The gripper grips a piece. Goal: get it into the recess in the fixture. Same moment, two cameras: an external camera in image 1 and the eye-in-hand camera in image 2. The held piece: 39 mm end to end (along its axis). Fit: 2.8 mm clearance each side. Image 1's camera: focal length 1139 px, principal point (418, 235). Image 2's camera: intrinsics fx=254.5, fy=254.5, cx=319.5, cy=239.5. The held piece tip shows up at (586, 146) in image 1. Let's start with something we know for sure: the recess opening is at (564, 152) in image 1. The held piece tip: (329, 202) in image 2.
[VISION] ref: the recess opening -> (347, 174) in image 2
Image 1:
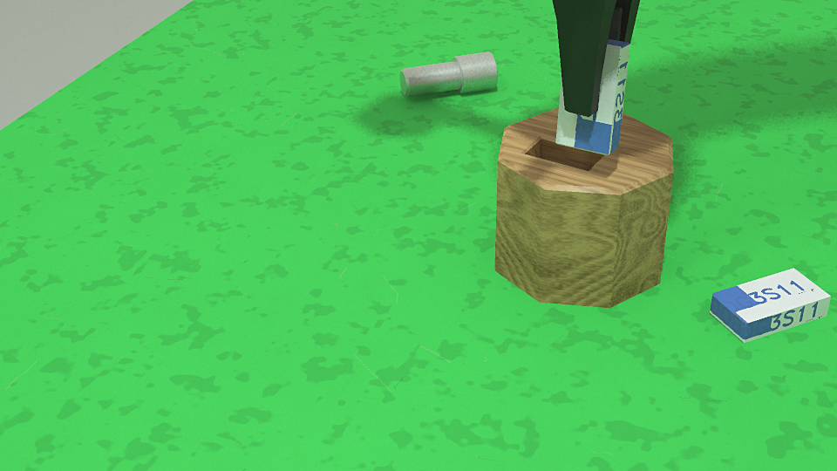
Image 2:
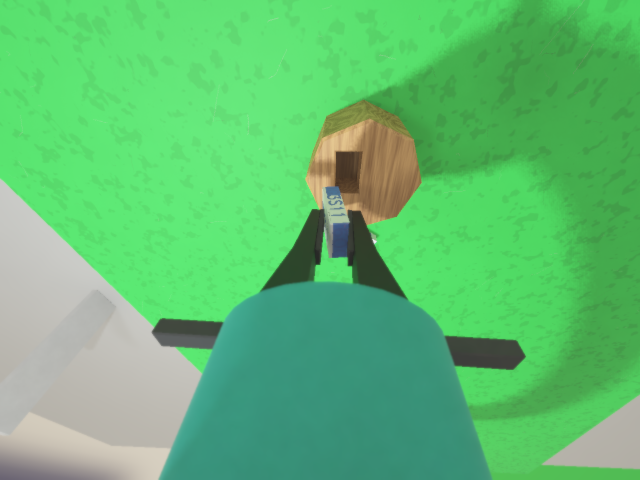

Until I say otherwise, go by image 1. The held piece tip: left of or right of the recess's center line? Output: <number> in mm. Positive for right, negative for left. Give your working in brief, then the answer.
Tip at (586, 146), recess at (564, 152)
Gap along the axis ≈ 10.9 mm
Pushed straight in, it lands at (584, 172)
Its miss has a component of 22.2 px right
Scale that way ≈ 2.69 px/mm
Offset = 22.2 / 2.69 = 8.3 mm
So: 8.3
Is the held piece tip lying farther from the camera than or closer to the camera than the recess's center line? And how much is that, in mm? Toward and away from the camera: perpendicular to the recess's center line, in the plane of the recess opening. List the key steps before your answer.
Image 1: tip at (586, 146), recess at (564, 152)
Image 2: tip at (329, 202), recess at (347, 174)
Let g be the gap along the axis, d the offset away from image 1's camera, and s the offset to the right in image 1
s ≈ 8.3 mm
In image 1 it looks 2.7 mm out along the axis: 0.88 g + 0.47 d - 0.01 s = 2.7
In image 2 it looks -11.2 mm across the axis (right is positive): 0.95 d + 0.31 s = -11.2
Solving: g = 10.9 mm, d = -14.5 mm
So: 14.5 mm closer
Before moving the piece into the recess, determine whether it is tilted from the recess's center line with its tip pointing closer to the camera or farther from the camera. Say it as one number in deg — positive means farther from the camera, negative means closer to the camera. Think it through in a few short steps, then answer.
If it were straight, the piece would be seen about 62° from end-on
It's seen about 71° from end-on
Its rear end leans 71 - 62 = 9° farther from the camera, so its tip points closer to the camera
So: -9
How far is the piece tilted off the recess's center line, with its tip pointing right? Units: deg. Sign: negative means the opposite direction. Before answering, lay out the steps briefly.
Tip at (586, 146)
10 mm back along its center line: (589, 120)
If it were straight, that would be at (588, 122)
The difference has a component of 0.7 px right
At about 2.81 px/mm, that's 0.7 / 2.81 = 0.2 mm
Its rear end leans asin(0.2 / 10) = 1° that way, so its tip points left
So: -1
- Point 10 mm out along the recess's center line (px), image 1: (565, 129)
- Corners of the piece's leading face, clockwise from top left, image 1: (557, 144), (566, 138), (616, 149), (607, 155)
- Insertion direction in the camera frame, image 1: [0.01, 0.84, 0.54]
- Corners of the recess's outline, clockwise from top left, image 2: (336, 151), (362, 152), (358, 194), (334, 193)
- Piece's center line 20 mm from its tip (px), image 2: (333, 220)
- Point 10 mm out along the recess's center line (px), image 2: (348, 181)
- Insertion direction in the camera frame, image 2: [0.07, -0.63, 0.78]
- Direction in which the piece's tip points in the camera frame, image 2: [-0.08, -0.60, 0.80]
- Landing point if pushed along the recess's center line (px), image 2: (330, 193)
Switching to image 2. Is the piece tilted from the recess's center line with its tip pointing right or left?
Left
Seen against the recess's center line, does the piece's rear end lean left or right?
Right
